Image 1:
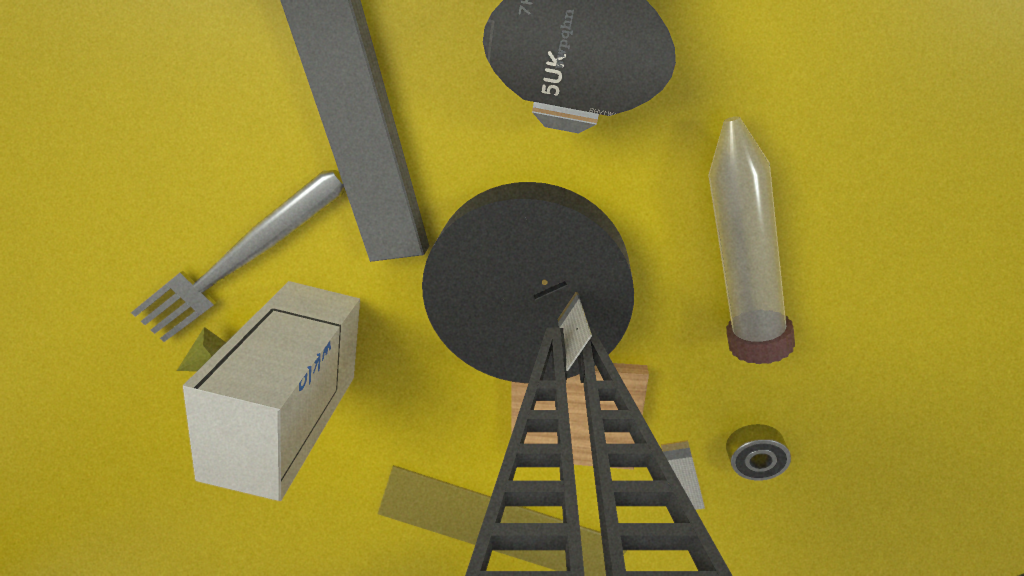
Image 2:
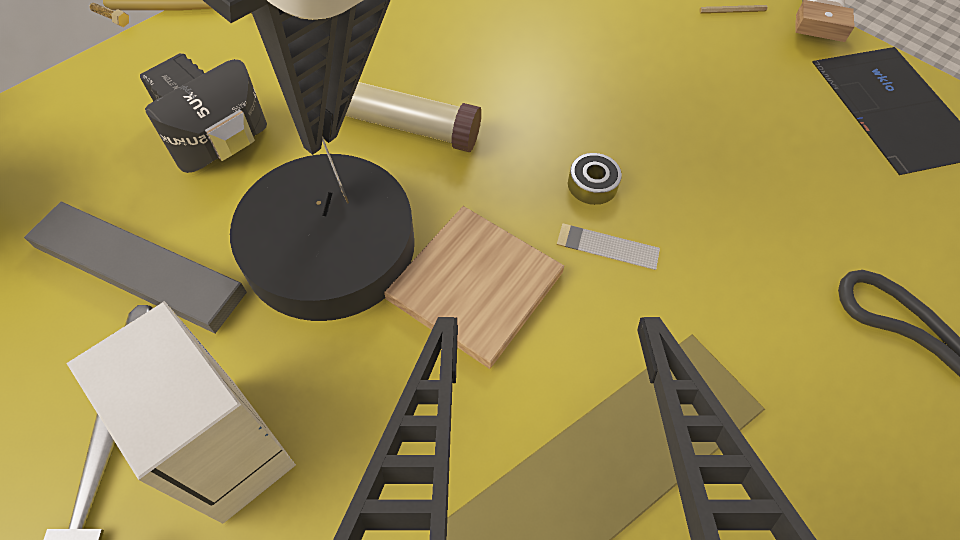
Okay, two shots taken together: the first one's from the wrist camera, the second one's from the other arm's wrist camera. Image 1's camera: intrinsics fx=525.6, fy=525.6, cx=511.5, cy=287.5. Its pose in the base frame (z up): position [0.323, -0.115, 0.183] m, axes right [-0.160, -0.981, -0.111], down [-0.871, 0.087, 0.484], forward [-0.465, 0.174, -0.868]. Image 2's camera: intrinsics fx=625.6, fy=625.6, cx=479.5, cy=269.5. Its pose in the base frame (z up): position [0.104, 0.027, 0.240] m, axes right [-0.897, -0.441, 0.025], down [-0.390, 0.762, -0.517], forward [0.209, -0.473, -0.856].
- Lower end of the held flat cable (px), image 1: (567, 305)
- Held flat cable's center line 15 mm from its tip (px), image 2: (334, 168)
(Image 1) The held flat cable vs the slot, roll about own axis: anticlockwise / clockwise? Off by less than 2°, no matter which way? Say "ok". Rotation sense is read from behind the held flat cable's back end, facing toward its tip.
Anticlockwise
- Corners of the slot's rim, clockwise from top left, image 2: (328, 192), (332, 192), (326, 216), (322, 215)
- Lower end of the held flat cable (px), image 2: (344, 195)
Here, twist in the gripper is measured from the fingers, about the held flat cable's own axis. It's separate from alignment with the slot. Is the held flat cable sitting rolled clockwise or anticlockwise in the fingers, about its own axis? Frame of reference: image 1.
Clockwise
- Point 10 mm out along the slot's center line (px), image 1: (548, 304)
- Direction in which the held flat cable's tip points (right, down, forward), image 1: [0.04, -0.25, 0.97]
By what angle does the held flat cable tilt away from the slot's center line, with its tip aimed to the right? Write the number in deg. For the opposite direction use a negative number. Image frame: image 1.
-3.9
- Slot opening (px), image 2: (327, 203)
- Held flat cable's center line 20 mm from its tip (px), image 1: (571, 323)
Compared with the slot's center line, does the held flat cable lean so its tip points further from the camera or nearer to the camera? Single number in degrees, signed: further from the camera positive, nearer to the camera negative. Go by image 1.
14.9
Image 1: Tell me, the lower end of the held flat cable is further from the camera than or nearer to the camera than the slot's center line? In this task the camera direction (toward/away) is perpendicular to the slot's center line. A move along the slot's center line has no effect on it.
Further
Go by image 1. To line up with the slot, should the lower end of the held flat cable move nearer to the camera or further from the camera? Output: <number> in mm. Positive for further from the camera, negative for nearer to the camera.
-4.4
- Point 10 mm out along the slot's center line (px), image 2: (323, 189)
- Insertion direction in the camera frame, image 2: [-0.03, 0.52, 0.86]
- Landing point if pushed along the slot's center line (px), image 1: (567, 302)
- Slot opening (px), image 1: (549, 290)
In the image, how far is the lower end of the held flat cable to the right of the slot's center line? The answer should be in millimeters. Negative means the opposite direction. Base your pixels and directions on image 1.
6.7
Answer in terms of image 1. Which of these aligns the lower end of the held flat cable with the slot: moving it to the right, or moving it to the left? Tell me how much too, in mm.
Left, 6.7 mm
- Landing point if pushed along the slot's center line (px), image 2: (345, 199)
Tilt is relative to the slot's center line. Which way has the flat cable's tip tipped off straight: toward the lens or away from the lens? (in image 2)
Toward the lens, by 14.5°.
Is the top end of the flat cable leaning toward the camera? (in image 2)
No
